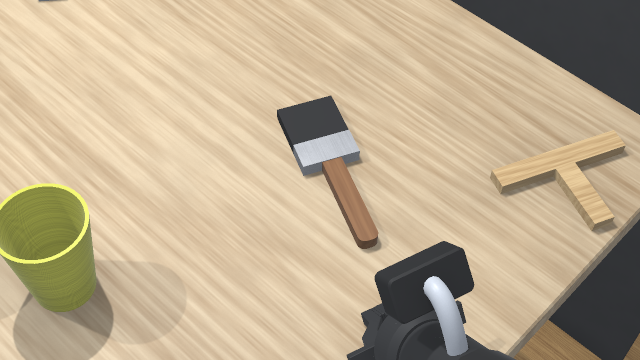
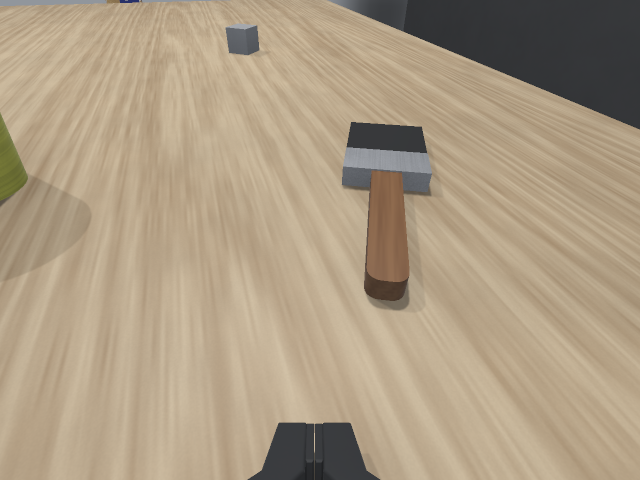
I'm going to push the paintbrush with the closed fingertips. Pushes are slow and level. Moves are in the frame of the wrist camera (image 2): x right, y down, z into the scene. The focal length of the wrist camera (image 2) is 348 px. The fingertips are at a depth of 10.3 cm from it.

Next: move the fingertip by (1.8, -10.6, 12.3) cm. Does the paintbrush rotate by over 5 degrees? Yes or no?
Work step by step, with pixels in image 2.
The push goes from (314, 439) to (344, 167).
In image 2, it goes mostly up.
The center of mass is at (385, 173).
The push's line passes left of the center of mass.
Pushing up, left of the center of mass, turns it clockwise.
Answer: Yes
